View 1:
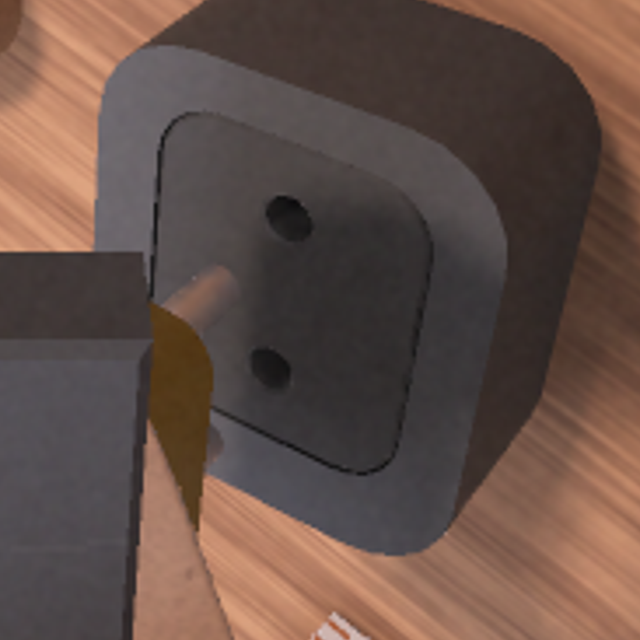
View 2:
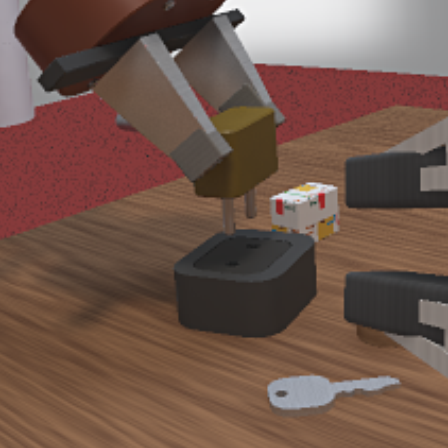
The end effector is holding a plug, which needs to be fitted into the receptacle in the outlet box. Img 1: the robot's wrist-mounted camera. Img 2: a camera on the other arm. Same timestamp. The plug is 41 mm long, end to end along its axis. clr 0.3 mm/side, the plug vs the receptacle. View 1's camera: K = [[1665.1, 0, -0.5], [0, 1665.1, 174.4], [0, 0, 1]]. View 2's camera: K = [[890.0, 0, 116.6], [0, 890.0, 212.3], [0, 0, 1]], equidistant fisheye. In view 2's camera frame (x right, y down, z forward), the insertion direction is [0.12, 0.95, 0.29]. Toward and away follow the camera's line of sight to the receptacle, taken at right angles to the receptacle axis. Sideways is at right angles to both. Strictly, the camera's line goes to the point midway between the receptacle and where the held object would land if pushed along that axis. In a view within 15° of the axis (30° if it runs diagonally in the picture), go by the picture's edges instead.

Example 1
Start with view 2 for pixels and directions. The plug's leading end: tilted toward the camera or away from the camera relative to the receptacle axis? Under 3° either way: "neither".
neither

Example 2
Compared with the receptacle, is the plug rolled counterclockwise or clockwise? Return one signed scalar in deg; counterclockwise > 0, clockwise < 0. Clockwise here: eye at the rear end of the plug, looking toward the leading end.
0
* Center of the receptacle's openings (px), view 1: (277, 298)
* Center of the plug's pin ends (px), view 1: (214, 361)
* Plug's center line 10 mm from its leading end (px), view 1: (155, 419)
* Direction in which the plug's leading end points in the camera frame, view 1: [0.62, -0.45, 0.65]
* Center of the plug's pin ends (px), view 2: (240, 225)
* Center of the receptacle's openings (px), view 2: (243, 254)
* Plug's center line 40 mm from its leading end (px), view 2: (233, 120)
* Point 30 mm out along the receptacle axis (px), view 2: (237, 178)
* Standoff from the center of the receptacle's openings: 11.8 mm
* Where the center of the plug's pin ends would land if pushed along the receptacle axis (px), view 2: (243, 254)
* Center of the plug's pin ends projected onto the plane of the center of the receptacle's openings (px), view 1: (277, 298)
